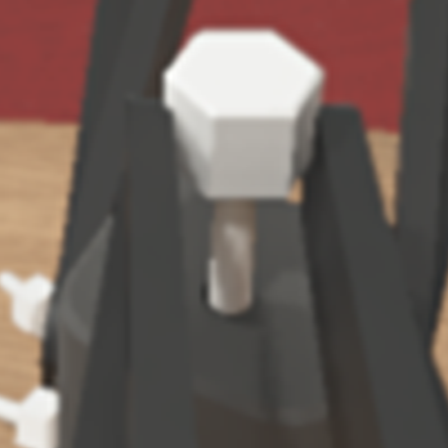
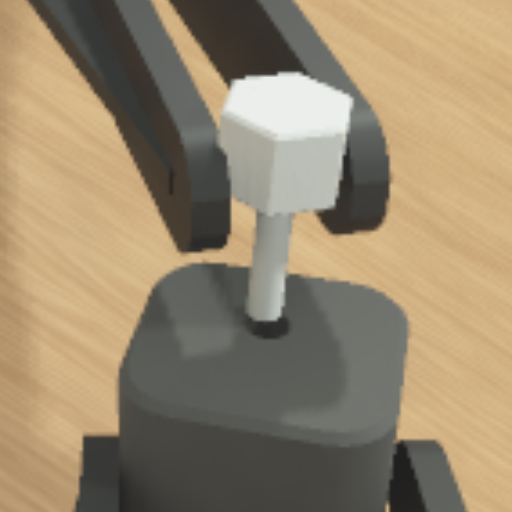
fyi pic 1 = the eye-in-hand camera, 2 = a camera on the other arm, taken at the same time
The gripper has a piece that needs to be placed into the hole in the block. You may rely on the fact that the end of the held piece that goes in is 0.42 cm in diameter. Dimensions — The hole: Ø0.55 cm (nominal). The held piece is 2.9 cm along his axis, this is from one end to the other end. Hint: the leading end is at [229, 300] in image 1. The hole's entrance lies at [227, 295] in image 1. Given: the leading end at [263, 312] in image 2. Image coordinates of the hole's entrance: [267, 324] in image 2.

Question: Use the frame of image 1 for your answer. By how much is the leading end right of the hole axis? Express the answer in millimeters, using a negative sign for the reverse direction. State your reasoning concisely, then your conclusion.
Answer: Leading end at [229, 300], hole at [227, 295]
Gap along the axis ≈ 0.8 mm
Pushed straight in, it lands at [229, 305]
Its miss has a component of 2.4 px right
Scale that way ≈ 9.69 px/mm
Offset = 2.4 / 9.69 = 0.2 mm
Answer: 0.2

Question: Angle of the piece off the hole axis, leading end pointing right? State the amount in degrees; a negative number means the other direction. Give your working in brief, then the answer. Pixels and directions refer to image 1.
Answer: Leading end at [229, 300]
20 mm back along its center line: [239, 144]
If it were straight, that would be at [244, 150]
The difference has a component of 5.5 px left
At about 10.32 px/mm, that's 5.5 / 10.32 = 0.5 mm
Its back end leans asin(0.5 / 20) = 1° that way, so its leading end points right
Answer: 1

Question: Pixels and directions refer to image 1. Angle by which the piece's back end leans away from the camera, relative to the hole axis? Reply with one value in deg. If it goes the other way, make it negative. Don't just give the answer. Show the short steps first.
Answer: If it were straight, the piece would be seen about 44° from end-on
It's seen about 47° from end-on
Its back end leans 47 - 44 = 3° away from the camera, so its leading end points toward the camera
Answer: 3

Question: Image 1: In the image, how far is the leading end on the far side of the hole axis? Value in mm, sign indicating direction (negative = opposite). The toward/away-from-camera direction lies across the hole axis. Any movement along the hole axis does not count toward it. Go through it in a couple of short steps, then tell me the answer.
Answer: Image 1: leading end at [229, 300], hole at [227, 295]
Image 2: leading end at [263, 312], hole at [267, 324]
Let g be the gap along the axis, d the offset away from image 1's camera, and s the offset to the right in image 1
s ≈ 0.2 mm
In image 1 it looks -0.5 mm out along the axis: 0.7 g + 0.71 d = -0.5
In image 2 it looks 1.5 mm out along the axis: 0.8 g - 0.59 d - 0.12 s = 1.5
Solving: g = 0.8 mm, d = -1.5 mm
Answer: -1.5
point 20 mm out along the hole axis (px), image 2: [277, 180]
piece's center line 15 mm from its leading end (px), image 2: [275, 208]
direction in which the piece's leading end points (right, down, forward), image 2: [-0.02, 0.84, 0.54]
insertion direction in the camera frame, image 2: [0.01, 0.86, 0.51]
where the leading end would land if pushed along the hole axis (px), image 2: [263, 317]
